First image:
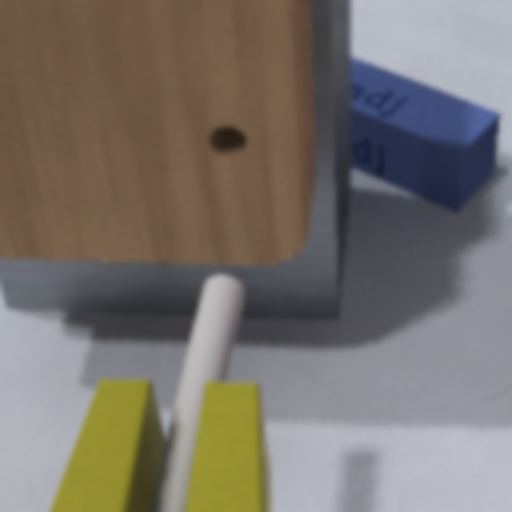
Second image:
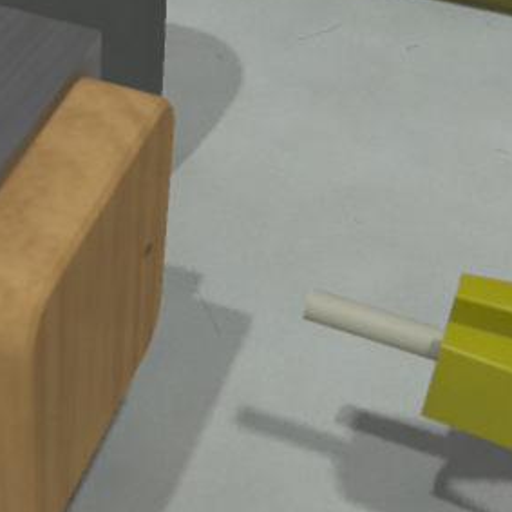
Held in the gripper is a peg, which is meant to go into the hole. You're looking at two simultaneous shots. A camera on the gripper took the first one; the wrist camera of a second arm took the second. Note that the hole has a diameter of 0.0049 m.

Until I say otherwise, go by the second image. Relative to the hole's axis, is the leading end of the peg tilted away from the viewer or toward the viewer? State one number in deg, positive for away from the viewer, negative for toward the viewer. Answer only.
+1

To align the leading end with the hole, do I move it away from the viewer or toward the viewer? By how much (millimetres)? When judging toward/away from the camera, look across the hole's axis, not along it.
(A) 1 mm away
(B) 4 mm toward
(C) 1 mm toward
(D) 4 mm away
B
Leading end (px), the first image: (224, 290)
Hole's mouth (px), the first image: (227, 141)
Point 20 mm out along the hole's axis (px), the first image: (202, 249)
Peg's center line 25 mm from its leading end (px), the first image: (183, 472)
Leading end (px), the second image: (308, 303)
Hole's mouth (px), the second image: (146, 259)
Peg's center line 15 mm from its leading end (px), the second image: (408, 334)
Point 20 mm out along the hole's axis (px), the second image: (277, 296)
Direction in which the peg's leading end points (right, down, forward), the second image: [-0.93, -0.32, 0.20]
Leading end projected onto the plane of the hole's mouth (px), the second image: (152, 259)
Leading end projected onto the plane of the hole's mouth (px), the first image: (251, 156)
